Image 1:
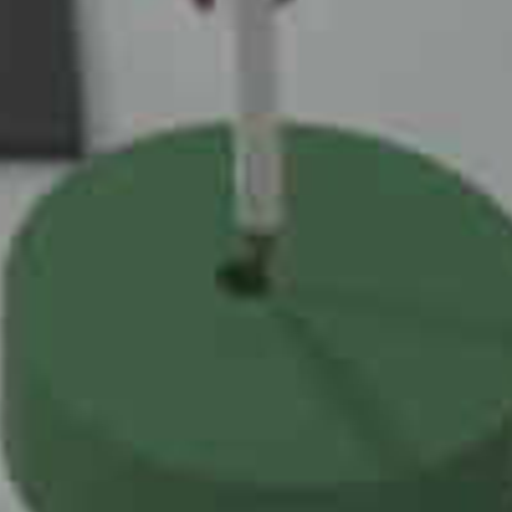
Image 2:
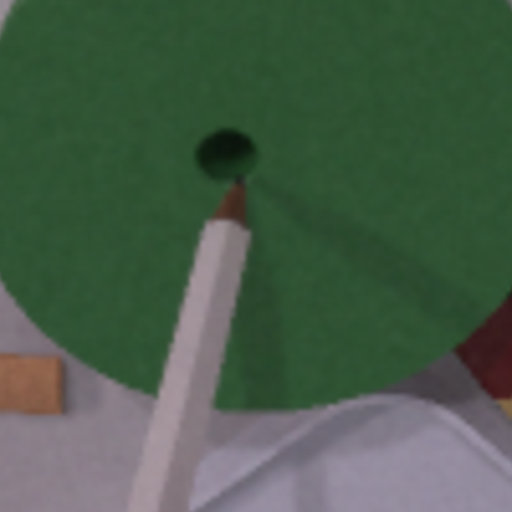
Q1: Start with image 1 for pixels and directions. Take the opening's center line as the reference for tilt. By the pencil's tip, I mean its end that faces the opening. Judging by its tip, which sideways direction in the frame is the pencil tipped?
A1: Right
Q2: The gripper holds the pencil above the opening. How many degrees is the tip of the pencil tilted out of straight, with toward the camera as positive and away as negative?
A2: -11°
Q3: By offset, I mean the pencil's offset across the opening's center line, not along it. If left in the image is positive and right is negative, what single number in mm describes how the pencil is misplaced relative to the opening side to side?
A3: -3 mm
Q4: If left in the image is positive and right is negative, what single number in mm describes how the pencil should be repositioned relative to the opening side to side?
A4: +3 mm
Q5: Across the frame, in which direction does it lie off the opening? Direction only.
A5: right
